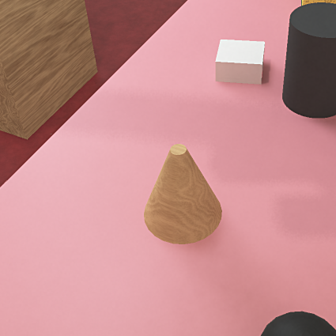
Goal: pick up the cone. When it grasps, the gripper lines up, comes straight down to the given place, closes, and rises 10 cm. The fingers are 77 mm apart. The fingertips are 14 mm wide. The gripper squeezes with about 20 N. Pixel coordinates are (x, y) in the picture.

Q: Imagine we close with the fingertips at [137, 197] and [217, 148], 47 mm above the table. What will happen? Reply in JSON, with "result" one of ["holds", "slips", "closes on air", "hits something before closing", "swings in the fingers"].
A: {"result": "holds"}
